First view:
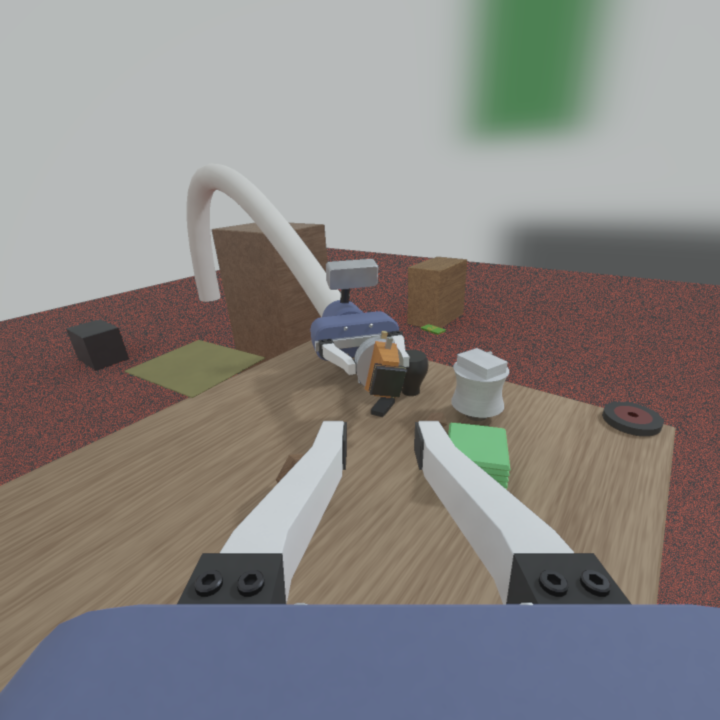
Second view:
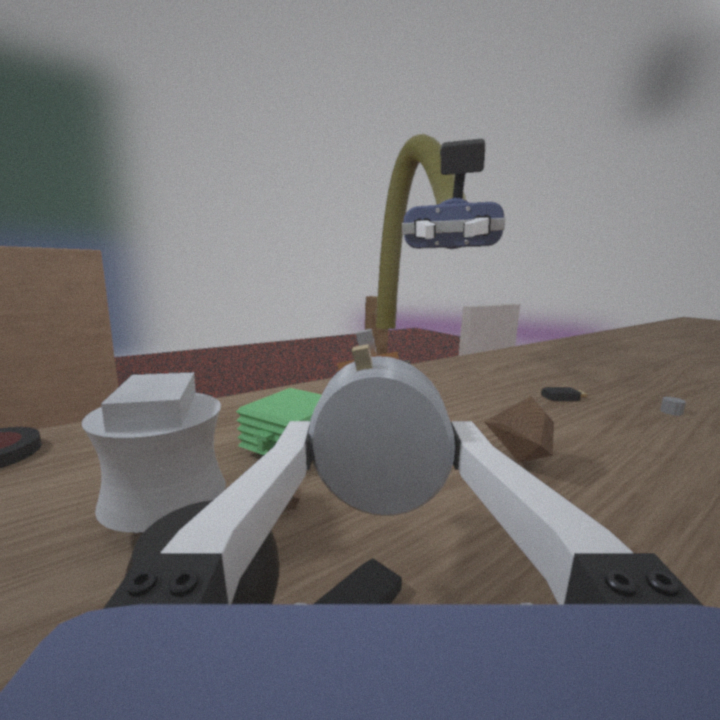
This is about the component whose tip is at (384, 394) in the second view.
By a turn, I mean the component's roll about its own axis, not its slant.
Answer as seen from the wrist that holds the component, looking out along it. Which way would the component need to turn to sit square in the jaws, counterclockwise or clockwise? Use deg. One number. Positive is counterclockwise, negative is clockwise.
-12
